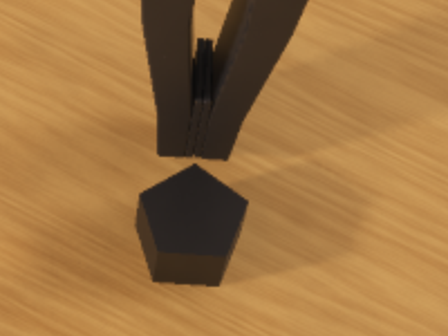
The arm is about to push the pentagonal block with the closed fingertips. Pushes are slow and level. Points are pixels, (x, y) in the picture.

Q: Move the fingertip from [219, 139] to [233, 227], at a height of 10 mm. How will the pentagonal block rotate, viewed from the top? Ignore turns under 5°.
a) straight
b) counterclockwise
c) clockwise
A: c
